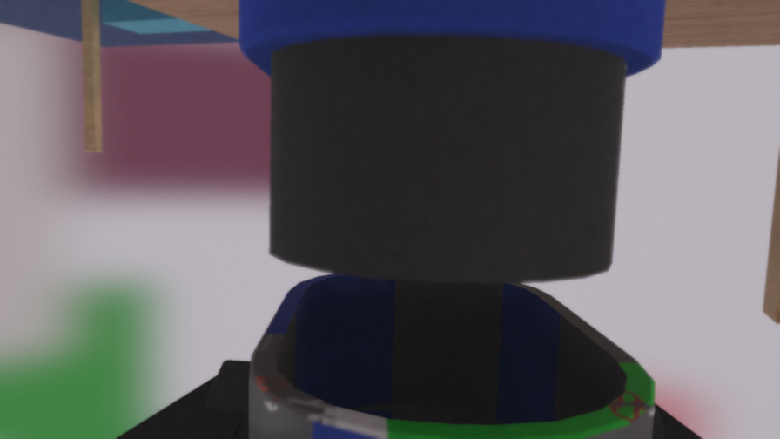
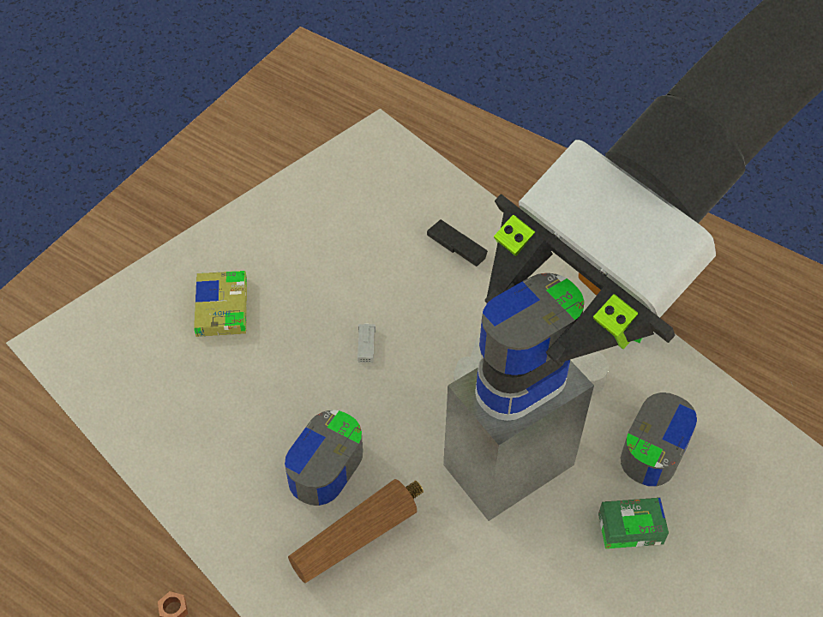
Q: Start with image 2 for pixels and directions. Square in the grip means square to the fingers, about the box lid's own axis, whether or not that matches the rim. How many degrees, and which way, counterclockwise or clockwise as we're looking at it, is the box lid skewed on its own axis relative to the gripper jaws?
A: 7 degrees clockwise

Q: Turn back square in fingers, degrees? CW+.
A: -7°

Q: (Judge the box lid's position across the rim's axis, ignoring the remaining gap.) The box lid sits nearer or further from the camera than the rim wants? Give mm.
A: Nearer, 2 mm.
